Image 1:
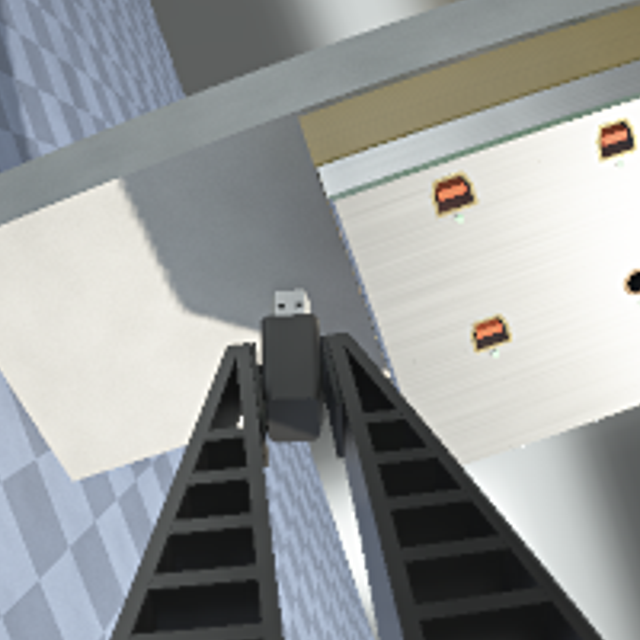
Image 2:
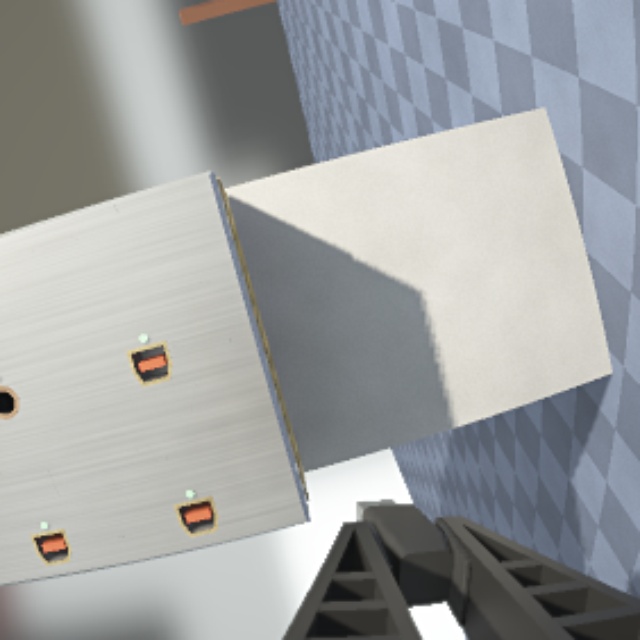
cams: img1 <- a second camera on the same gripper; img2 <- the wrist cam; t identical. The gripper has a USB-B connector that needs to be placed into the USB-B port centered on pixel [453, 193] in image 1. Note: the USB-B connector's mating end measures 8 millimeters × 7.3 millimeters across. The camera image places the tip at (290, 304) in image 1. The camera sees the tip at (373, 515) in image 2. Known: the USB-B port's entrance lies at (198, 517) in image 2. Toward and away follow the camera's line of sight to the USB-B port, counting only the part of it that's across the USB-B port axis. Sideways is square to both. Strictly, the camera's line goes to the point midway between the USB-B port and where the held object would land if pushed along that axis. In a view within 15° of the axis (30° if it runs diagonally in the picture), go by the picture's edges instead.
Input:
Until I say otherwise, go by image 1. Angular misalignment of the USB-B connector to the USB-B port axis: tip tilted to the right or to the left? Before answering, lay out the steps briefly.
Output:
Tip at (290, 304)
30 mm back along its center line: (292, 399)
If it were straight, that would be at (307, 393)
The difference has a component of 16.1 px to the left
At about 5.54 px/mm, that's 16.1 / 5.54 = 2.9 mm
Its tail end leans asin(2.9 / 30) = 6° that way, so its tip points to the right
=> Right
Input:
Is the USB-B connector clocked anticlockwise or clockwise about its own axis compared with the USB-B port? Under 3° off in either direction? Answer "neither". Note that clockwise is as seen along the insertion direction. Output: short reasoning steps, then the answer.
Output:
Across its tip, its midline runs from (270, 305) to (309, 303)
Matched to the USB-B port, that would run from (271, 310) to (308, 299)
So it's rolled about 16° clockwise
=> Clockwise
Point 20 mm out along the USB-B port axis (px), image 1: (477, 234)
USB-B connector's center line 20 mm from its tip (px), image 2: (399, 547)
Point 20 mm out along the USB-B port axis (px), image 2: (189, 547)
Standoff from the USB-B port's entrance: 24.8 mm
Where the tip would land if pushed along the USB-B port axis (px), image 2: (358, 482)
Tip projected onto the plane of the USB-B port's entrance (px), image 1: (278, 247)
